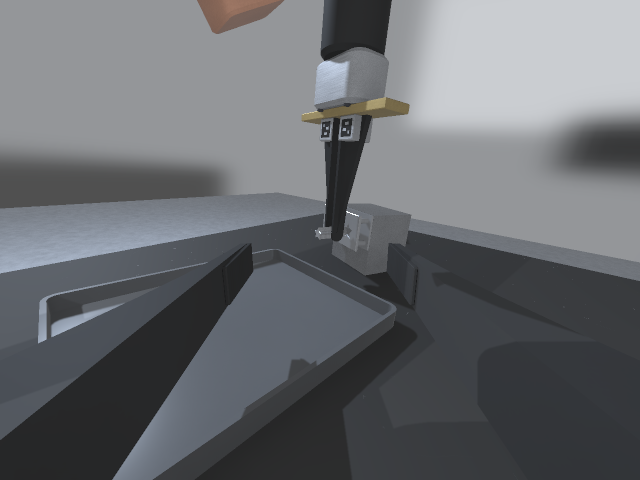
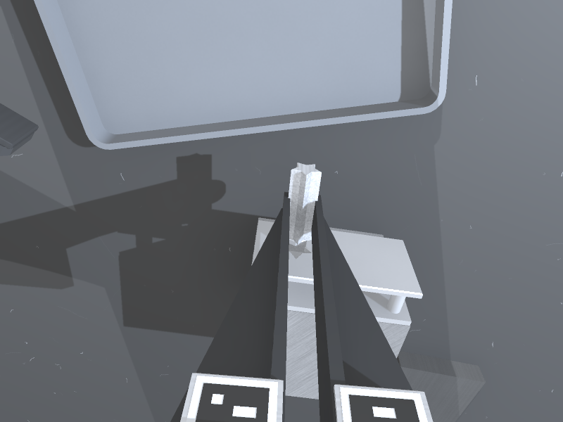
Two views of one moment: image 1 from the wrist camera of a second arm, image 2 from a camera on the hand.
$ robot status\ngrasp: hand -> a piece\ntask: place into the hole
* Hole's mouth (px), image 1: (347, 230)
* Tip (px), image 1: (343, 231)
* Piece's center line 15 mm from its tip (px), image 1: (329, 232)
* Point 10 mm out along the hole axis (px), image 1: (338, 231)
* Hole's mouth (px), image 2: (296, 247)
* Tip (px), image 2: (297, 236)
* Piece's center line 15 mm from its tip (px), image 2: (302, 201)
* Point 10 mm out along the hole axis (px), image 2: (300, 224)
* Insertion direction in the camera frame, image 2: [-0.14, 0.84, 0.52]
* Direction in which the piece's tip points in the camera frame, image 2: [-0.08, 0.85, 0.52]
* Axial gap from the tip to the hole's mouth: 4.7 mm
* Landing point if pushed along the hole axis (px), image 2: (295, 247)
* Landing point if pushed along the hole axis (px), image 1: (347, 230)
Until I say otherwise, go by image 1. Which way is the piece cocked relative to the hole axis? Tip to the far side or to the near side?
Far side
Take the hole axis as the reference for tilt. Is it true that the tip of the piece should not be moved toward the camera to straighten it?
No
